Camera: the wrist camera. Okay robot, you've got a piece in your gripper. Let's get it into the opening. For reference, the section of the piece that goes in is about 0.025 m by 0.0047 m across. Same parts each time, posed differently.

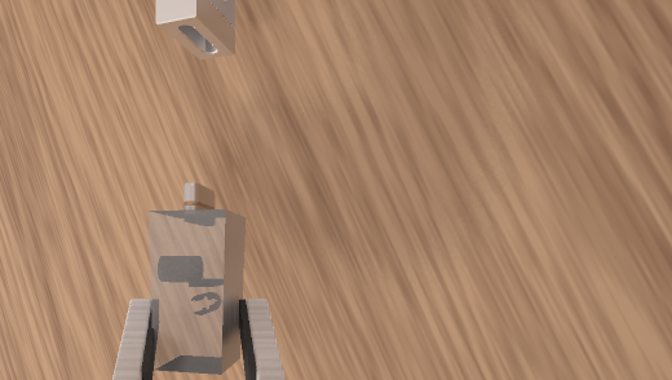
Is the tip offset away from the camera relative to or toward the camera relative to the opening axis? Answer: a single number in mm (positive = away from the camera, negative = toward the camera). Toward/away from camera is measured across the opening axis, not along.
-2.0
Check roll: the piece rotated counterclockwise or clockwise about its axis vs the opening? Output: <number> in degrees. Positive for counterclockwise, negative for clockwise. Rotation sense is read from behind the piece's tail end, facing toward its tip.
-8
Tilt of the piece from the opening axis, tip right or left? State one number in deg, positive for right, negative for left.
0
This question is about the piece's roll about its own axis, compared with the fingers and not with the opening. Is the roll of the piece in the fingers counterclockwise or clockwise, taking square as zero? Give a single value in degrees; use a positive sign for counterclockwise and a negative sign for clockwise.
16
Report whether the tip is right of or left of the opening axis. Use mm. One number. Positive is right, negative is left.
1.1
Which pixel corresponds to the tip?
[200, 187]
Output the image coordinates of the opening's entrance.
[198, 40]
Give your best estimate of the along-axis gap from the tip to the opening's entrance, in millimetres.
51.9 mm

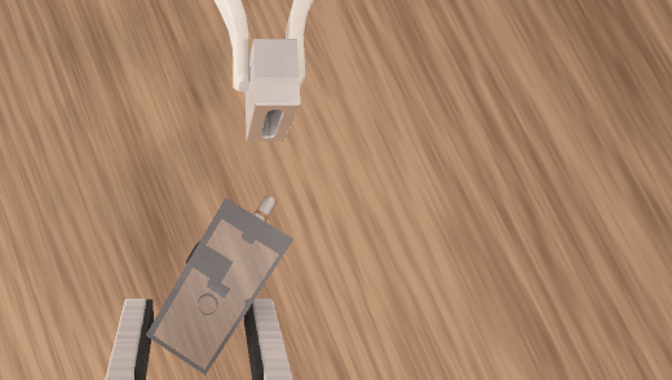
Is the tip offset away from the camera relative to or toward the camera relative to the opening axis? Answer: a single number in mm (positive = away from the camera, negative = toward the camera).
-1.0
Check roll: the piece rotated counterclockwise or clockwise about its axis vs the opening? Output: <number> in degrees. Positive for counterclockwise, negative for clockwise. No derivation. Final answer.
0
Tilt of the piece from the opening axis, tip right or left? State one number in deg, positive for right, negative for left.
32
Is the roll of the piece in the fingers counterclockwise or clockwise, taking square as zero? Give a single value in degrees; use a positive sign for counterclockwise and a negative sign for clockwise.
0
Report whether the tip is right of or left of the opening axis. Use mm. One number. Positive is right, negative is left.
-2.1
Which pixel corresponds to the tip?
[267, 206]
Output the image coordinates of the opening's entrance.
[271, 124]
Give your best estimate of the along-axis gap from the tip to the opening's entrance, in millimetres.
29.7 mm

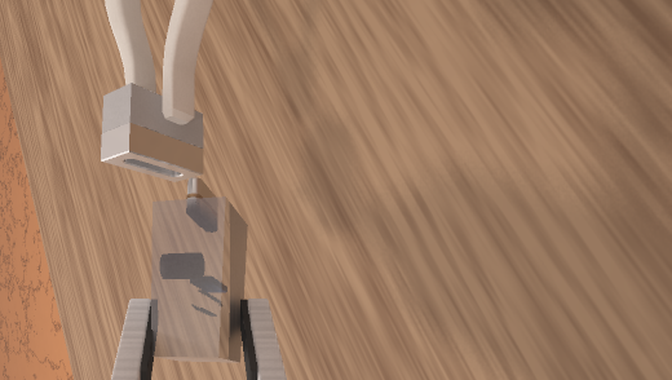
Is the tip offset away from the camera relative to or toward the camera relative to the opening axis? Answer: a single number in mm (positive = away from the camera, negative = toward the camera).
2.1
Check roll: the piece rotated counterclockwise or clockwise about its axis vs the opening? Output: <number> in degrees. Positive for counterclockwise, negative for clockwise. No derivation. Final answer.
-25
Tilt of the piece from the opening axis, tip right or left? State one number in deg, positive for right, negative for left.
2
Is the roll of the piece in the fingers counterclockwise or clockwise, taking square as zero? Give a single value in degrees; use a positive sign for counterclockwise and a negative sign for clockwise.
17
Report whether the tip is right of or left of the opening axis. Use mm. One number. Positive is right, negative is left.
17.3
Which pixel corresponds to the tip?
[203, 189]
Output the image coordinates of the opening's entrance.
[154, 168]
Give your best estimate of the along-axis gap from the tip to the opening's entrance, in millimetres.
6.9 mm

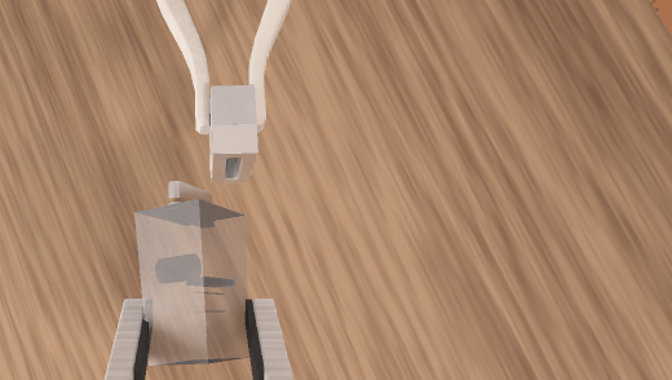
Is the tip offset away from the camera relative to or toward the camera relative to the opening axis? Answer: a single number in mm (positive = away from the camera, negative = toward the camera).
-4.0
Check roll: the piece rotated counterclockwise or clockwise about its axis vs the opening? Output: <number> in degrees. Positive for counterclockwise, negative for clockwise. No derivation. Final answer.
31
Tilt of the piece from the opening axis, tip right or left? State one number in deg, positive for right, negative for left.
-2
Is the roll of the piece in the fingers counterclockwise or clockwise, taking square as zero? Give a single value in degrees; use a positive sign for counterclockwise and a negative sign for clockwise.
31
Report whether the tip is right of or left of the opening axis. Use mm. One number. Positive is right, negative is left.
-14.7
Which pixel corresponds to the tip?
[190, 188]
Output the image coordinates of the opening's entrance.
[232, 169]
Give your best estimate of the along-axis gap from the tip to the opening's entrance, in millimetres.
7.6 mm

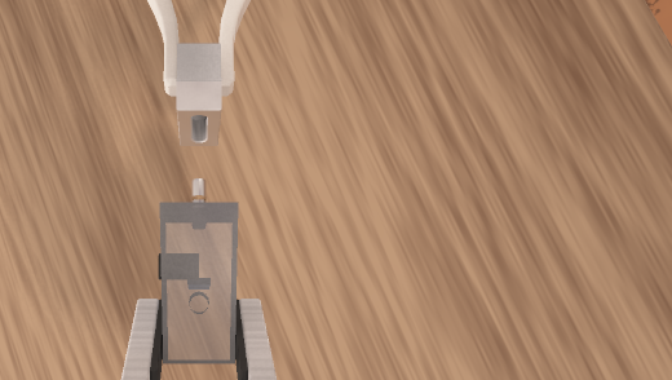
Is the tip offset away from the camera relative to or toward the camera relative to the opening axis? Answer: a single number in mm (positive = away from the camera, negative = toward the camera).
0.0
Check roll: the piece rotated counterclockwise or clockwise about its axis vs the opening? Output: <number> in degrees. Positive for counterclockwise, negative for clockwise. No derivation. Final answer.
0
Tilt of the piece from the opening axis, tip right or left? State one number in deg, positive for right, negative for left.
0
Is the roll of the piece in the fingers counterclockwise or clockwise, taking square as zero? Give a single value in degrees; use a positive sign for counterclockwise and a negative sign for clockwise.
0
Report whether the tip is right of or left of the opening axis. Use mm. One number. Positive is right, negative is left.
0.0
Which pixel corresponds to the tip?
[199, 188]
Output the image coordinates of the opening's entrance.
[199, 129]
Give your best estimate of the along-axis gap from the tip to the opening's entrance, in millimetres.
21.3 mm

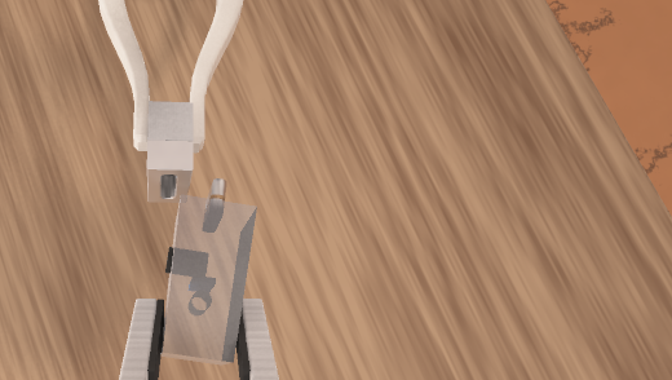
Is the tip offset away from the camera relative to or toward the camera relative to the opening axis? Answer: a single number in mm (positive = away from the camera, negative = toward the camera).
1.7
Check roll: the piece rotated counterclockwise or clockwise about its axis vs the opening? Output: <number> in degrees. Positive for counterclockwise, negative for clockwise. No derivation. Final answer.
-1
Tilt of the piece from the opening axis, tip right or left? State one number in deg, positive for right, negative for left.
8
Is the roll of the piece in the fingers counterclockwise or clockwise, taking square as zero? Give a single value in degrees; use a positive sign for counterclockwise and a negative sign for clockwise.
-6
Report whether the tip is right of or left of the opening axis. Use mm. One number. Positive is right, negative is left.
16.6
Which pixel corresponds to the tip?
[216, 190]
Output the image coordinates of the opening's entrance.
[168, 187]
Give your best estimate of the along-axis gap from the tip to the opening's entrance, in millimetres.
0.5 mm

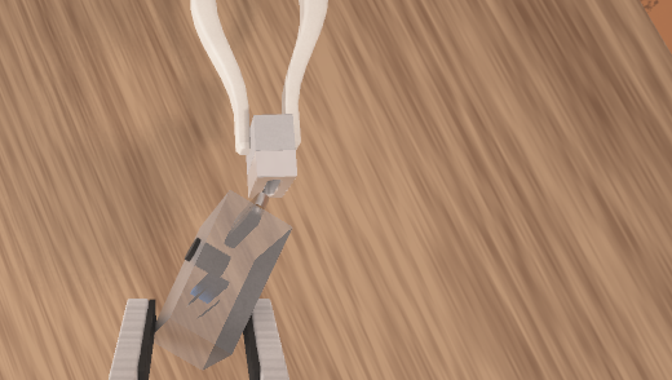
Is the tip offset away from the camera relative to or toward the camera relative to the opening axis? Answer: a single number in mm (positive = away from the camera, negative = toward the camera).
-12.9
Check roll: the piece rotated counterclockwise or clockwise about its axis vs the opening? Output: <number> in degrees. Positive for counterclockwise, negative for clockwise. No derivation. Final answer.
-15
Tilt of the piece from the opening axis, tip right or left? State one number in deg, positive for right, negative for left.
23
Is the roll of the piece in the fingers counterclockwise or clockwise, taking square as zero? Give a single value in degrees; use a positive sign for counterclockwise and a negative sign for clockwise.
-20
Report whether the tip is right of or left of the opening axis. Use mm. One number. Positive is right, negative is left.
-7.5
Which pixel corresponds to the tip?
[252, 208]
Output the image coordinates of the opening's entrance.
[271, 188]
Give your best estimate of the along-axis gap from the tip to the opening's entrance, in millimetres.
10.2 mm

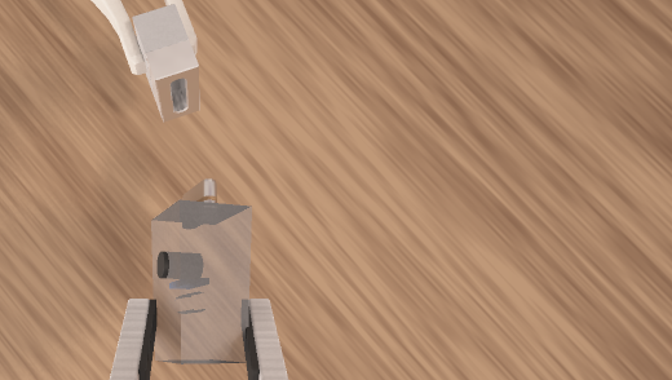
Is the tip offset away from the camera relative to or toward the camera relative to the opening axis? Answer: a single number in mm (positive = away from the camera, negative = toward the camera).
6.9
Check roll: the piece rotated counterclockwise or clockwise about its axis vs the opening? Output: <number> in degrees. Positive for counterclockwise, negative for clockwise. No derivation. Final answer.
-21
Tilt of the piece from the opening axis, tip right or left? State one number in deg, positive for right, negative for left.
19
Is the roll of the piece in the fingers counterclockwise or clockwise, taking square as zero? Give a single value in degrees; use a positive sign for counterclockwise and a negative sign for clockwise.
-20
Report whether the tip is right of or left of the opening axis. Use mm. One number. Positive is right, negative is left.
-4.8
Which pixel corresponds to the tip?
[198, 188]
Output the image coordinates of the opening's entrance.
[179, 96]
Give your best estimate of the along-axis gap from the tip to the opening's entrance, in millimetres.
31.0 mm
